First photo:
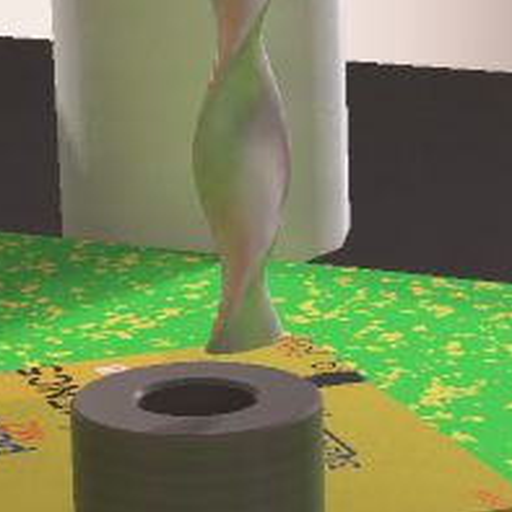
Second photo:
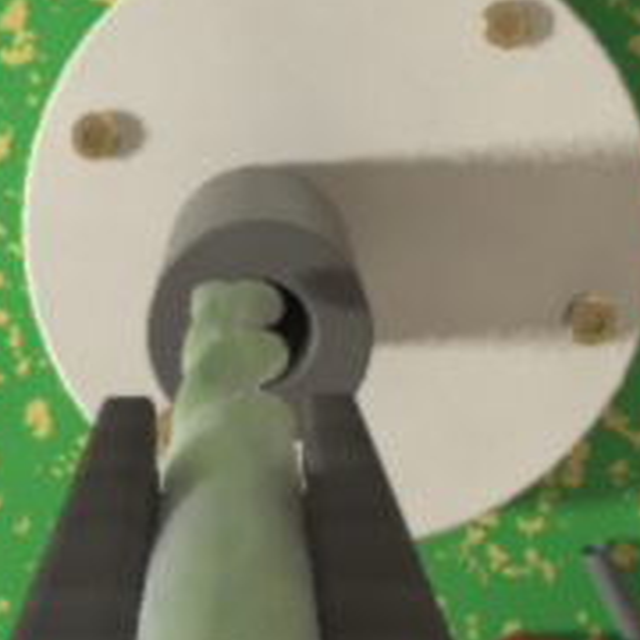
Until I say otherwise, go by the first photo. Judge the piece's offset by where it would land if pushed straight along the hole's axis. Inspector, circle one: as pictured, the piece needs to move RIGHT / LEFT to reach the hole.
Left
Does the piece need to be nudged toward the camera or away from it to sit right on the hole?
Away from it
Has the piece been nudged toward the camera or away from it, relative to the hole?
Toward it
